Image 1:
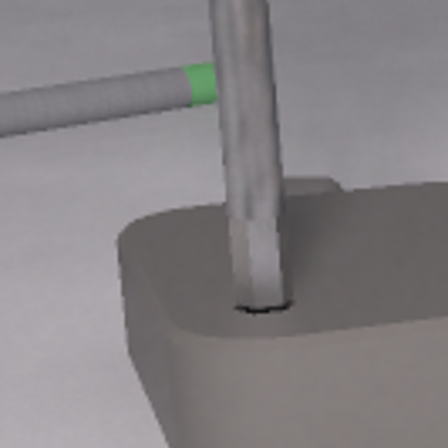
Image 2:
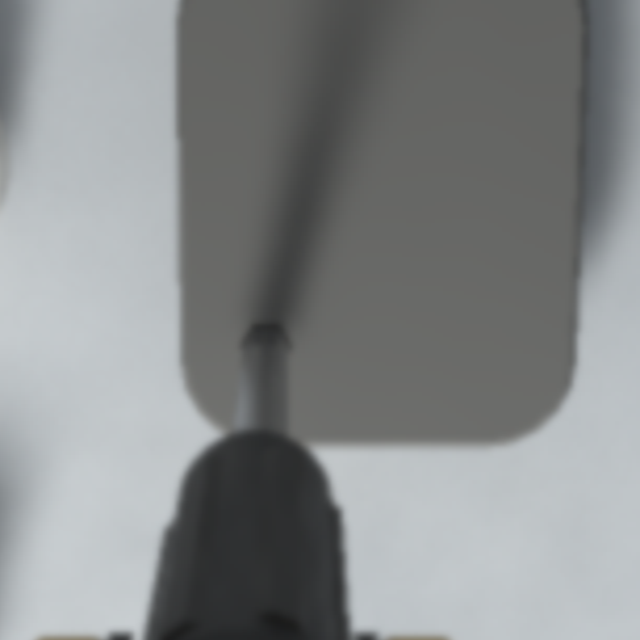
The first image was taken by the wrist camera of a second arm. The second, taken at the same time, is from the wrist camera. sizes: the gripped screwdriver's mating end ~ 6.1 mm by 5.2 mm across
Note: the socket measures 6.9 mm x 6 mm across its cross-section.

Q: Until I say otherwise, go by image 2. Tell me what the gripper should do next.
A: It's lined up and straight, so guide it straight in.

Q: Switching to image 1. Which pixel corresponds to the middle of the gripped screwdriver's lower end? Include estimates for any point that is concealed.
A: (264, 303)

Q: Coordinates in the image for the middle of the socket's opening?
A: (265, 305)

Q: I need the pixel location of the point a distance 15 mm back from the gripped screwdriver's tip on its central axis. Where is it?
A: (252, 166)

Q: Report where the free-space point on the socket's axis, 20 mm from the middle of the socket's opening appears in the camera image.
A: (249, 121)

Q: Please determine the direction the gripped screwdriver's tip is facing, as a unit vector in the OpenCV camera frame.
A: [0.02, 0.96, 0.29]

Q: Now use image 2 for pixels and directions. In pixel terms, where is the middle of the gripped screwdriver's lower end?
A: (266, 346)

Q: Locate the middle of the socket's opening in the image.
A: (266, 346)

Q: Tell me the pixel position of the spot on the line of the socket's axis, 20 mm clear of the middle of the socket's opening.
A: (263, 387)

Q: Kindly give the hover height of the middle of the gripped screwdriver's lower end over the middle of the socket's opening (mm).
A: 0.2 mm

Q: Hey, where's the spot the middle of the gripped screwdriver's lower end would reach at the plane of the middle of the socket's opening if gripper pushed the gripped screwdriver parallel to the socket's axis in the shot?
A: (266, 346)

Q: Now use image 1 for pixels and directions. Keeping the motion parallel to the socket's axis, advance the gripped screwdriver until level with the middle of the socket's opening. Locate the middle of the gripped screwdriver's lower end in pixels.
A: (265, 305)

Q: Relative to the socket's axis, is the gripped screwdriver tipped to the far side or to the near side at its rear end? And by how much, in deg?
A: near side, 0.4°
